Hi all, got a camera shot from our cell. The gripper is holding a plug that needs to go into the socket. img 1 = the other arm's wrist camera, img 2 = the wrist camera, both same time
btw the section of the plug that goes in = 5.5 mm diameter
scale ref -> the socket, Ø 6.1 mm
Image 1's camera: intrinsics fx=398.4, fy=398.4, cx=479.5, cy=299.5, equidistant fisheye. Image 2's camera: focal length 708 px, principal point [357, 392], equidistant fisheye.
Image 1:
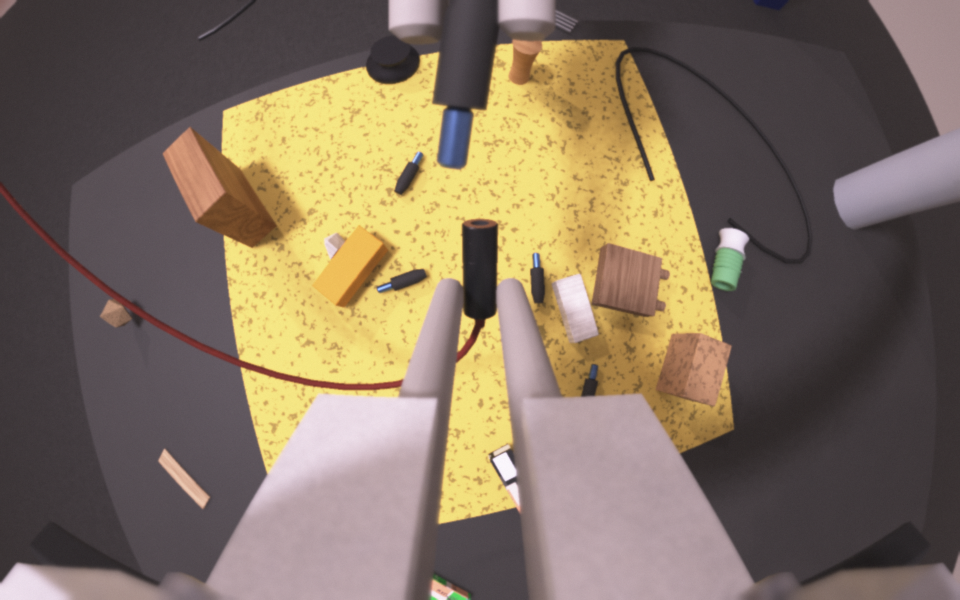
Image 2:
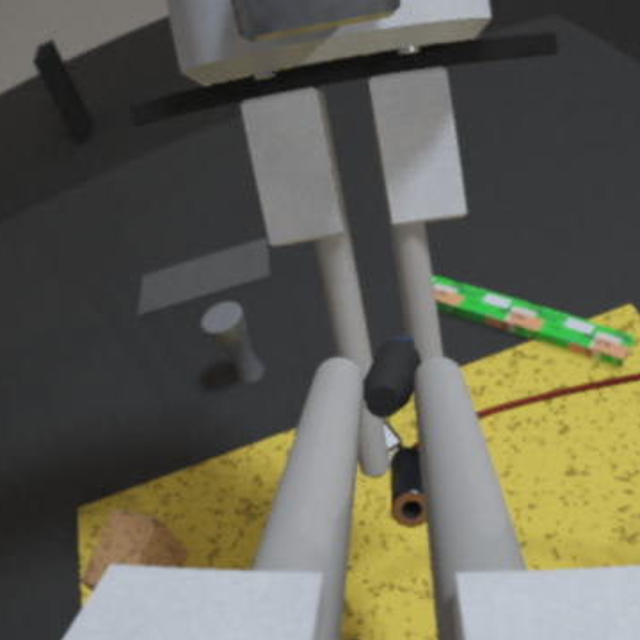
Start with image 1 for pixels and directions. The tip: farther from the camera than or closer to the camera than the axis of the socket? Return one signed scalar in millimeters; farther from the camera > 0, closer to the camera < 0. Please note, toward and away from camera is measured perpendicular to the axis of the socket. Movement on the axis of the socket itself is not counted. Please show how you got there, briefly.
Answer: Image 1: tip at [451, 167], socket at [479, 223]
Image 2: tip at [404, 346], socket at [411, 509]
Let g be the gap along the axis, d the offset away from image 1's camera, and s the offset to the right in image 1
s ≈ -6.6 mm
In image 1 it looks 10.1 mm out along the axis: 0.96 g + 0.27 d + 0.01 s = 10.1
In image 2 it looks -36.4 mm out along the axis: 0.47 g + 0.88 d + 0.09 s = -36.4
Solving: g = 25.9 mm, d = -54.5 mm
Final answer: -54.5

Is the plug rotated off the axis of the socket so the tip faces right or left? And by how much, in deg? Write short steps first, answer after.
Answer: Tip at [451, 167]
30 mm back along its center line: [474, 5]
If it were straight, that would be at [449, 3]
The difference has a component of 24.8 px right
At about 5.86 px/mm, that's 24.8 / 5.86 = 4.2 mm
Its back end leans asin(4.2 / 30) = 8° that way, so its tip points left
Final answer: Left, 8°
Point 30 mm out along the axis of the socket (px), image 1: [479, 131]
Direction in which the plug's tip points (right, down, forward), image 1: [-0.14, 0.89, 0.43]
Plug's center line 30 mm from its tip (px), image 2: [385, 392]
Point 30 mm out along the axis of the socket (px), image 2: [415, 566]
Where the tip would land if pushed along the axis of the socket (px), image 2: [402, 321]
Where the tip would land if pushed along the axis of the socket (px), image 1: [454, 297]

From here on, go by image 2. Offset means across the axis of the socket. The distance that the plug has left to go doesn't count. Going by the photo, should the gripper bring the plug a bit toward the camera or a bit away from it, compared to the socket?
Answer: A bit away from the camera, 54.9 mm.

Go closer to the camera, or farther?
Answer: Farther.

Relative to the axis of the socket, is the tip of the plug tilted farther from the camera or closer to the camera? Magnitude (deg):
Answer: Closer, 1°
